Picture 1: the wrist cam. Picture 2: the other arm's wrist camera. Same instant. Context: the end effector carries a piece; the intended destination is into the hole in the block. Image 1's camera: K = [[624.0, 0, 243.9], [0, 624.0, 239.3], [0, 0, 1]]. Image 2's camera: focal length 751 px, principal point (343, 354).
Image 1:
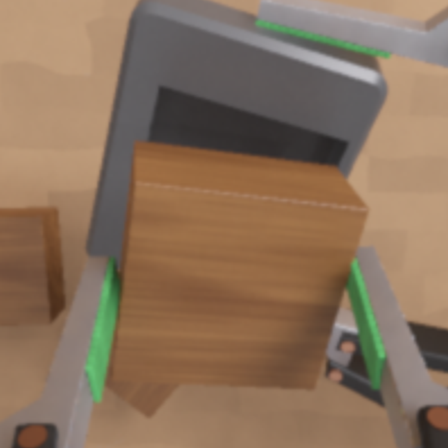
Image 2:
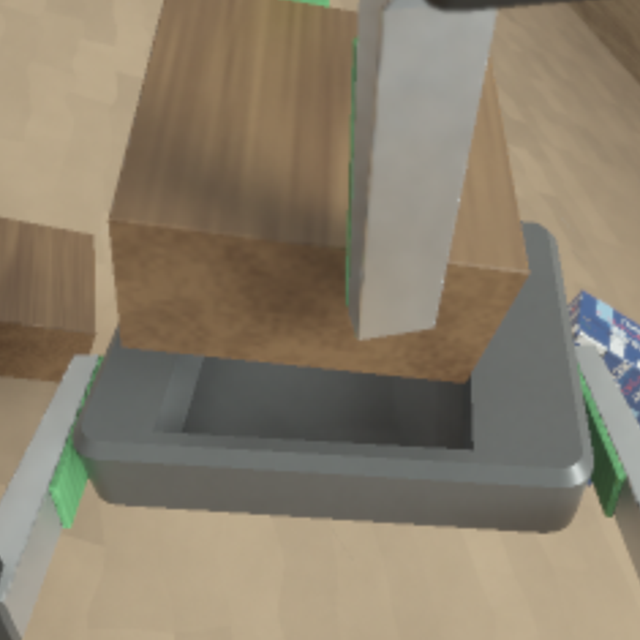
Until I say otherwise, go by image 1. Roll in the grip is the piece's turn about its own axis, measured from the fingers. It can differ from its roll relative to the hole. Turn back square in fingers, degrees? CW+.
-12°
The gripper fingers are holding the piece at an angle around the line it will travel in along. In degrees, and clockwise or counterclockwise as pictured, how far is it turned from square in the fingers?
12 degrees, clockwise
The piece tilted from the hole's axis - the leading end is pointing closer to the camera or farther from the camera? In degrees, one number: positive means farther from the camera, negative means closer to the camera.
11
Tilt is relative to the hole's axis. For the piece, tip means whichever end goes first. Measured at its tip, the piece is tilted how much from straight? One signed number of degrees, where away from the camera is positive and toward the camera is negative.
+11°
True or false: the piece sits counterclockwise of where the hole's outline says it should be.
True.
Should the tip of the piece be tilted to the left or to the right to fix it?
The tip should be tilted to the right.
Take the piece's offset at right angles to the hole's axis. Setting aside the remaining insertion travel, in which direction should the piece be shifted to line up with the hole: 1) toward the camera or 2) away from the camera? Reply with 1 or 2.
1
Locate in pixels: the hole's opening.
(229, 193)
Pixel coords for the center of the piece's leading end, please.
(221, 244)
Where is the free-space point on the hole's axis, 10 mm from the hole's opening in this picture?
(227, 213)
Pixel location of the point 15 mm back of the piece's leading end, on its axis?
(228, 273)
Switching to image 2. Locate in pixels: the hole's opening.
(327, 327)
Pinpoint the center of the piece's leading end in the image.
(304, 239)
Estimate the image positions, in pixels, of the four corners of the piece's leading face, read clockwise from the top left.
(170, 117), (441, 158), (464, 384), (121, 348)
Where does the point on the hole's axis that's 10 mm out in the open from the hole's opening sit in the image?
(324, 287)
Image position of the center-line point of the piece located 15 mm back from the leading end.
(318, 171)
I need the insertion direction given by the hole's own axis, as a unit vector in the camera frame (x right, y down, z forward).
[0.02, 0.69, 0.73]
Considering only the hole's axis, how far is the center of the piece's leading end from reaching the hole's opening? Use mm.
20 mm
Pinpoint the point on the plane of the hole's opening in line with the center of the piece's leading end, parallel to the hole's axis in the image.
(311, 326)
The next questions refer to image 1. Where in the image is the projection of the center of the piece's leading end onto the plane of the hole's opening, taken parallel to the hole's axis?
(225, 201)
